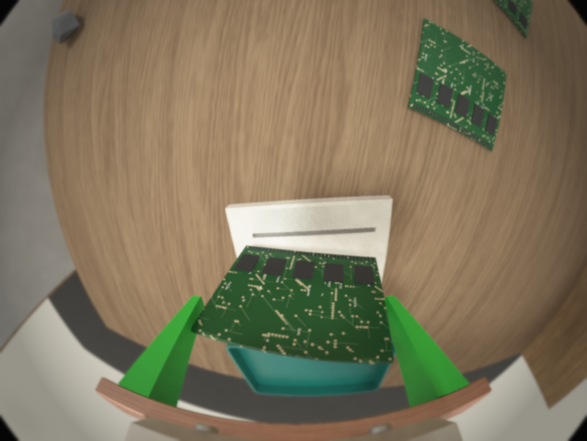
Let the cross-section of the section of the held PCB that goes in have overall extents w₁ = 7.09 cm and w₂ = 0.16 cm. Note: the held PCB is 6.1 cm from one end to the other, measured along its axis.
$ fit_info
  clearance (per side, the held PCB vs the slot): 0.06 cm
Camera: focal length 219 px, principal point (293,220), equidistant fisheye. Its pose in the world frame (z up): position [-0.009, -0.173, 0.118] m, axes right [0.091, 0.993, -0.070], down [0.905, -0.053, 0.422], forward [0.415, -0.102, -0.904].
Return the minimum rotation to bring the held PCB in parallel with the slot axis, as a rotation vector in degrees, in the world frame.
[-7, 0, 0]
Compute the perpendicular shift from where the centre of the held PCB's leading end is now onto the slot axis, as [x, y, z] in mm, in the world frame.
[-4.7, 2.9, 0.0]
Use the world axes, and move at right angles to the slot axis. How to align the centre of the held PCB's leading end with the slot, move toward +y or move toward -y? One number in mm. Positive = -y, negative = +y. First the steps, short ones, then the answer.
Move to the right ≈ 2.7 mm, along [0.05, 1.00, 0.00]
Move away from the viewer ≈ -4.8 mm, along [1.00, -0.05, 0.00]
y: 2.7 × 1.0 + -4.8 × -0.05 = 2.9 mm
=> -2.9
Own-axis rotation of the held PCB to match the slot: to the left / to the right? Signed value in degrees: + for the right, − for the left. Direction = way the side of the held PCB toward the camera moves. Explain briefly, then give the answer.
Across its leading end, its midline runs from (248,246) to (372,258)
Matched to the slot, that would run from (249,251) to (373,253)
So it's rolled about 5° to the right
=> -5
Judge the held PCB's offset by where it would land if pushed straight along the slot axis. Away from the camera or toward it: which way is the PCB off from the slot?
away
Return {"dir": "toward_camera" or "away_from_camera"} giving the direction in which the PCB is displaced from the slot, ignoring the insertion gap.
{"dir": "away_from_camera"}
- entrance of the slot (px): (314,233)
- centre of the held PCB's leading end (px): (309,252)
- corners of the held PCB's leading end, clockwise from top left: (248,245), (373,256), (372,259), (248,247)
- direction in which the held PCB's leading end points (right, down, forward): [0.18, -0.43, 0.89]
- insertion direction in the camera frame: [0.07, -0.42, 0.90]
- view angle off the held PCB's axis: 34°
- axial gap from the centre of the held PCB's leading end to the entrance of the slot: 12.7 mm
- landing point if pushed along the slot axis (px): (309,240)
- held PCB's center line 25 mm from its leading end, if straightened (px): (308,284)
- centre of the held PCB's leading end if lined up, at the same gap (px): (314,245)
